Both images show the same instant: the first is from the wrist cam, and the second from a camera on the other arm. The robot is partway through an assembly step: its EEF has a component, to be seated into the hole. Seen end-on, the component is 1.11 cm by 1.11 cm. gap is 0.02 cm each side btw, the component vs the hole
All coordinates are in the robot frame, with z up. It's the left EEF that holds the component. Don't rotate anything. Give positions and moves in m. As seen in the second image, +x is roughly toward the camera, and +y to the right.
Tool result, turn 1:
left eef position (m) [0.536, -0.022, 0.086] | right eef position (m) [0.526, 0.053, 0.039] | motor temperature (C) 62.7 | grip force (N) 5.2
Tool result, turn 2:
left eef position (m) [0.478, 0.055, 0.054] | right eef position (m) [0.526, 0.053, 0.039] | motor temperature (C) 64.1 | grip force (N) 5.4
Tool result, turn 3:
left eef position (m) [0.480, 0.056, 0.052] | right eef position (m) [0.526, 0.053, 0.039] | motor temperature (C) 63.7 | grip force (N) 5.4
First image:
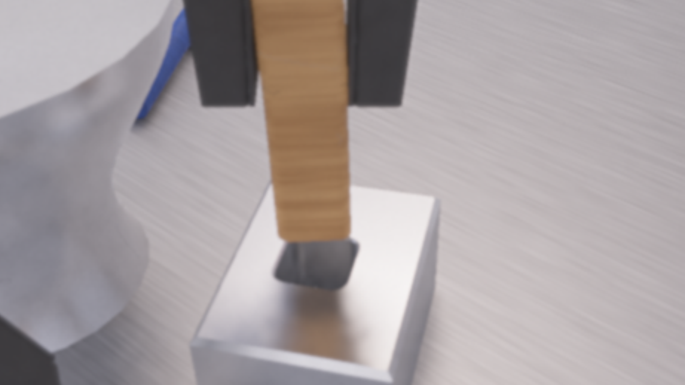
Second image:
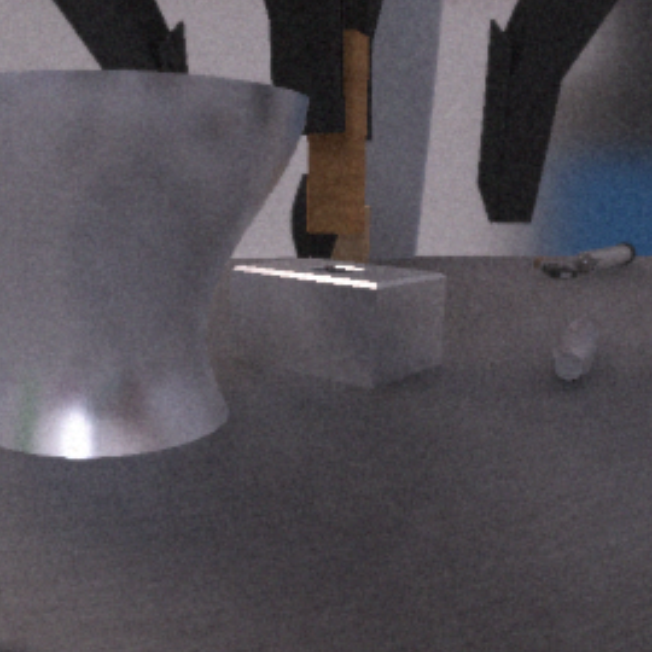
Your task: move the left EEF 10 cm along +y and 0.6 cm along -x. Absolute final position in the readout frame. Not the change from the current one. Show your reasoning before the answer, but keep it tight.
Now at [0.480, 0.056, 0.052]
Move by [-0.006, 0.100, 0.000]
x: 0.480 - 0.006 = 0.474
y: 0.056 + 0.100 = 0.156
z: 0.052 + 0.000 = 0.052
=> [0.474, 0.156, 0.052]
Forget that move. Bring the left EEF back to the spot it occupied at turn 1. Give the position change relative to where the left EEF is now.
[0.056, -0.078, 0.034]
